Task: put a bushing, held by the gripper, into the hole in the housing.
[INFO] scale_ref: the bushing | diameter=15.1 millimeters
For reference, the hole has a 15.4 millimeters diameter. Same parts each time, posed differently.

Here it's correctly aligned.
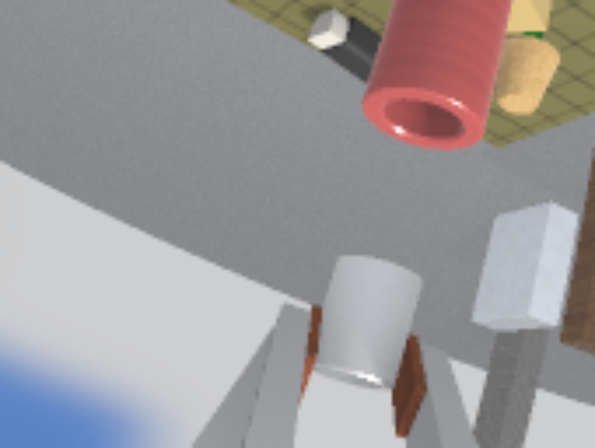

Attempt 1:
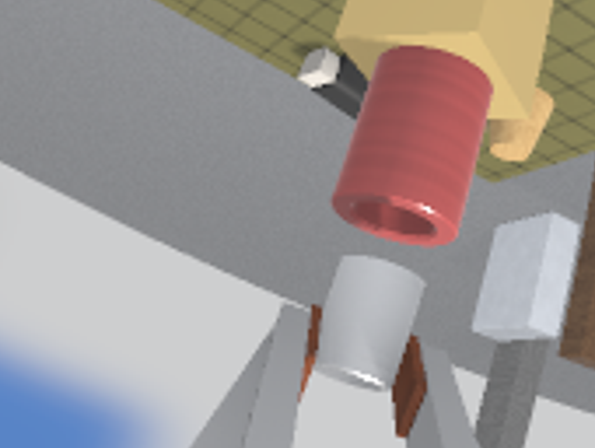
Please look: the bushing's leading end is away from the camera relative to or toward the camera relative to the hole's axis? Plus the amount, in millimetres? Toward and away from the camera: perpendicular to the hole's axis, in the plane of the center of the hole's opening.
toward, 2 mm

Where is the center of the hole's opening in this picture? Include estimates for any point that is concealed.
(392, 221)

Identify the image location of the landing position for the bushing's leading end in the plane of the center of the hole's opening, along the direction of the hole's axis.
(398, 219)

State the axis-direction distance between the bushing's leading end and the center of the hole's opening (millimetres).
10 mm

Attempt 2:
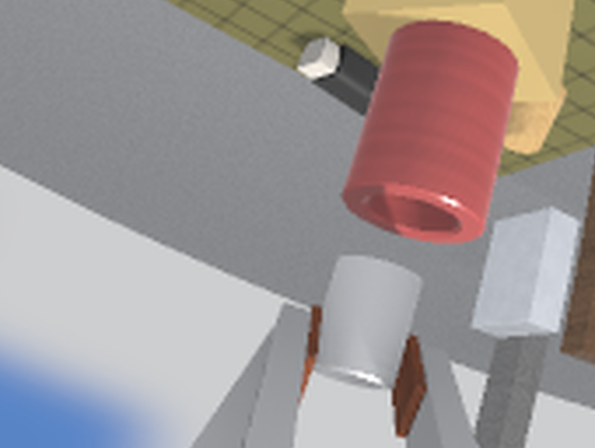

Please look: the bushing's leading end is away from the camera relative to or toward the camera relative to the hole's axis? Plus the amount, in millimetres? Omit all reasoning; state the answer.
away, 14 mm

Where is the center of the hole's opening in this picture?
(411, 216)

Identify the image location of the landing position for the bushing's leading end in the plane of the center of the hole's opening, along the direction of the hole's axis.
(389, 237)

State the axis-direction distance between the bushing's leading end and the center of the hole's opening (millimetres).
6 mm

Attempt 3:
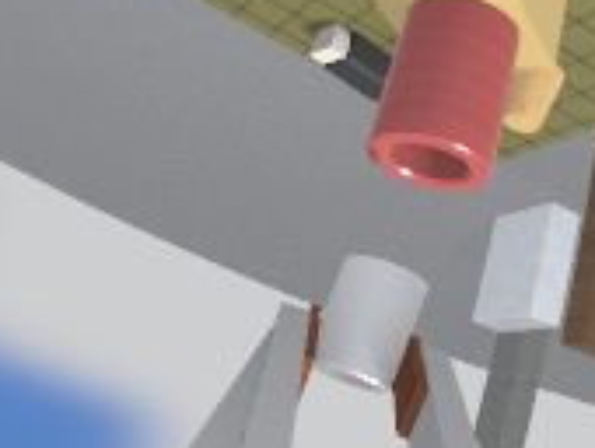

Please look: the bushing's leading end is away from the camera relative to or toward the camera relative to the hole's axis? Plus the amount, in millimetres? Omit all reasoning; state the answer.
0 mm

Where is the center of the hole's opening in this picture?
(427, 164)

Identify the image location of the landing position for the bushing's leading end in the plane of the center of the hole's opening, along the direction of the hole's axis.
(417, 161)

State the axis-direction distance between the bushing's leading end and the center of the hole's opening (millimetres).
22 mm

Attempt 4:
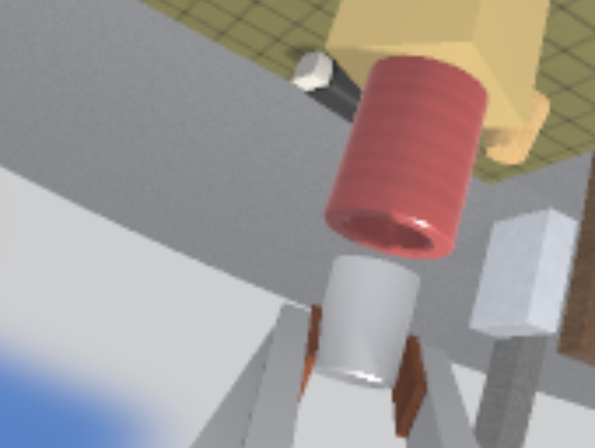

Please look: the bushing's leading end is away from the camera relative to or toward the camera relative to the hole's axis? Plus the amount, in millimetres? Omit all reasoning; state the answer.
0 mm

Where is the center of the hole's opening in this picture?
(387, 235)

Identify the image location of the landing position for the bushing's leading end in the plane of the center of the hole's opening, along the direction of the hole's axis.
(387, 235)

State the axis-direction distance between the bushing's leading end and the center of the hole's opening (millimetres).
7 mm

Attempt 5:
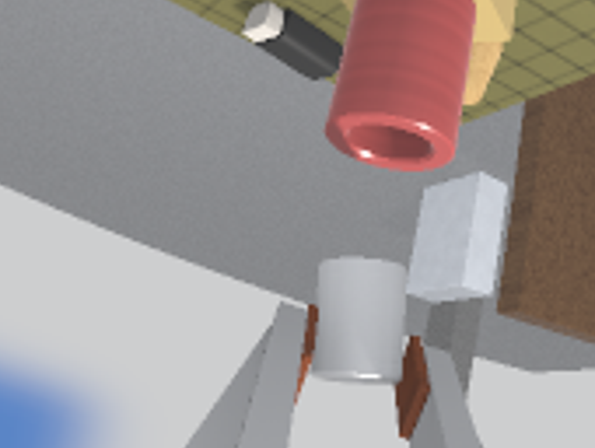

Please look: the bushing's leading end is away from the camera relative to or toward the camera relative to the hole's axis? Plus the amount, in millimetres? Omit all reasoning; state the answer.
away, 4 mm

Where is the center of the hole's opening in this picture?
(388, 145)

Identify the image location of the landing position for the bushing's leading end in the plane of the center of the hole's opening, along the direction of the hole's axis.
(386, 154)

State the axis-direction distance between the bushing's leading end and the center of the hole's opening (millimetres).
22 mm

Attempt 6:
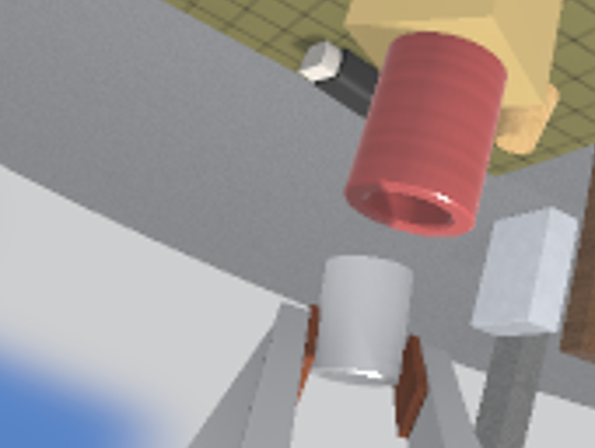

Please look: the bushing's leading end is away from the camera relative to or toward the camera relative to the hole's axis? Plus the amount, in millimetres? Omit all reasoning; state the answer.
away, 3 mm

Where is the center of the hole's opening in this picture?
(407, 211)

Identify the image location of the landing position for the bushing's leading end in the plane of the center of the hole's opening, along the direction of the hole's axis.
(386, 211)

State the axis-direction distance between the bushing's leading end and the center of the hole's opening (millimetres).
11 mm

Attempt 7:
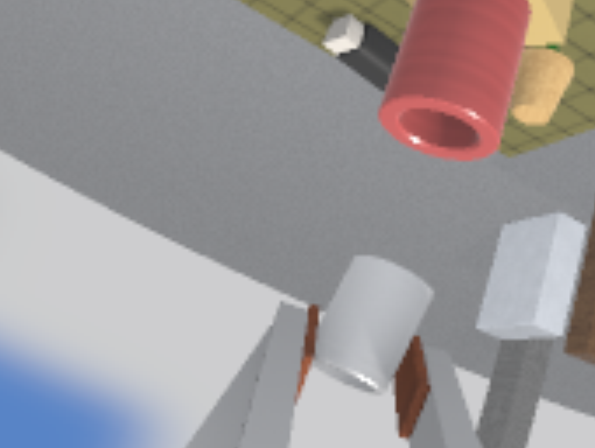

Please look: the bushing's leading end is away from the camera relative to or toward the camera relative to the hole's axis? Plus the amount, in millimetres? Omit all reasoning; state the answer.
0 mm

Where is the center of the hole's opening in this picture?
(437, 131)

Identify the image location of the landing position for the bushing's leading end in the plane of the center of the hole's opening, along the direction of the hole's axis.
(437, 131)

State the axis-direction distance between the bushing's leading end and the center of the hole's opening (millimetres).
29 mm
